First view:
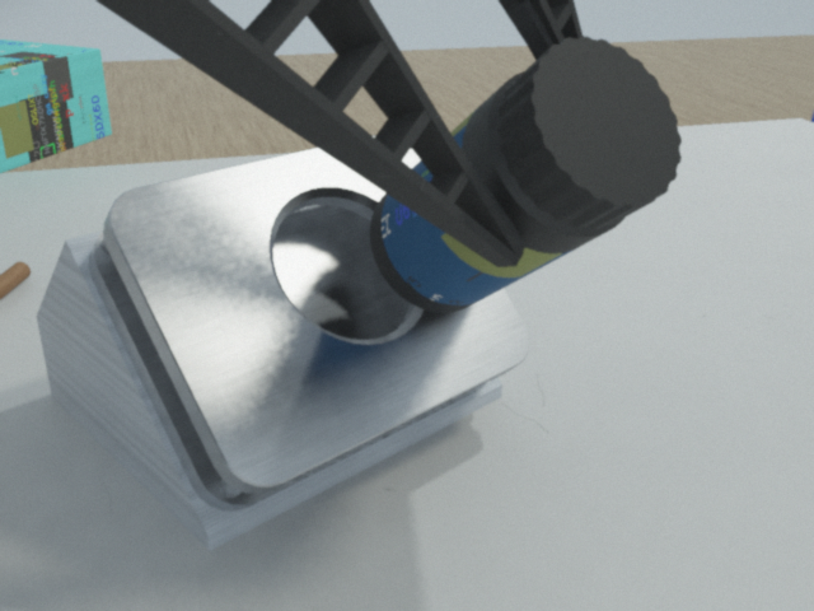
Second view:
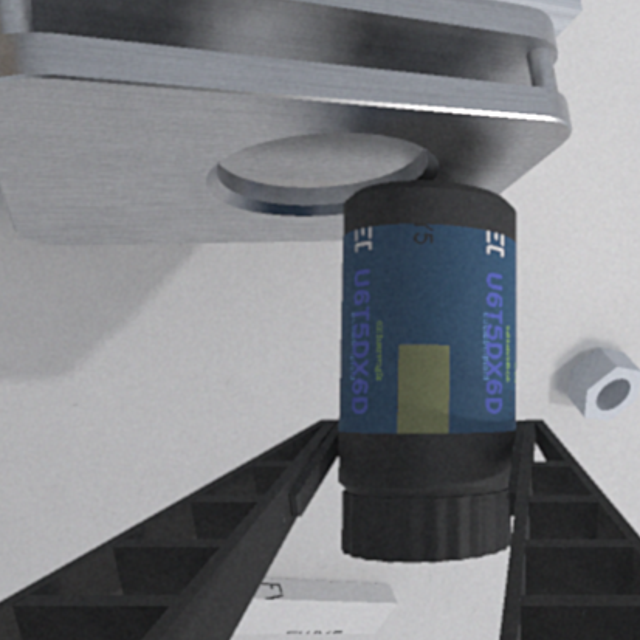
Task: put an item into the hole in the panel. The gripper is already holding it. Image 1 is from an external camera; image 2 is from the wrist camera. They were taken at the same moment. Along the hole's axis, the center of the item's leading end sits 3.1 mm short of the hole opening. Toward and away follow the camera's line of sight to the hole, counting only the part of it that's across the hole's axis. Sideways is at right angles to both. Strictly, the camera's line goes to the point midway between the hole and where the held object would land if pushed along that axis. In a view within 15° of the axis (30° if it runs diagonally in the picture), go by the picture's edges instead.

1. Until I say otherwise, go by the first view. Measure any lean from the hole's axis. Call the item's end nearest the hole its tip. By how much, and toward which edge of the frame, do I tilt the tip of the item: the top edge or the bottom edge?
3.7° toward the bottom edge
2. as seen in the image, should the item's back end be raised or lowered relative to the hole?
it should be raised.
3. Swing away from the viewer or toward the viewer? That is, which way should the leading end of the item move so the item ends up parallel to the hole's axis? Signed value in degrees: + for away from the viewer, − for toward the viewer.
-9.5
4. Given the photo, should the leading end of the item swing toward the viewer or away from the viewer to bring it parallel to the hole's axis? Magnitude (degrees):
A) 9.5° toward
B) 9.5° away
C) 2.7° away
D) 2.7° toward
A
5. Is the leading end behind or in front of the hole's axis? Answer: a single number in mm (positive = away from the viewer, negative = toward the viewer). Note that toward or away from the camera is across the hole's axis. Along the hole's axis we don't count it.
20.3
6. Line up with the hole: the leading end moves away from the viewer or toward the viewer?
toward
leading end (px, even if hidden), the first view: (431, 246)
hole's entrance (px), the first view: (352, 262)
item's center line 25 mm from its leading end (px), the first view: (479, 212)
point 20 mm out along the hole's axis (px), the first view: (389, 223)
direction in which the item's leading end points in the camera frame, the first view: [-0.43, 0.27, 0.86]
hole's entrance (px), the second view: (328, 180)
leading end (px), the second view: (431, 202)
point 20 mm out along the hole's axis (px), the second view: (342, 278)
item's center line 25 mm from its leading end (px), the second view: (430, 316)
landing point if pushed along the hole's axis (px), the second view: (429, 189)
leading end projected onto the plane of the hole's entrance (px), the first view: (425, 252)
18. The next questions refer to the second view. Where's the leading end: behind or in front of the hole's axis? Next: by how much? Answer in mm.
11.6 mm behind
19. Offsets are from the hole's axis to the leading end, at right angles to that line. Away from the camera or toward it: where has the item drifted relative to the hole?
Away from it
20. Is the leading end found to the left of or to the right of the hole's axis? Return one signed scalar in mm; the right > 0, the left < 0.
20.1
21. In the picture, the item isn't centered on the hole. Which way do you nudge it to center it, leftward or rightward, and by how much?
Leftward, 20.1 mm
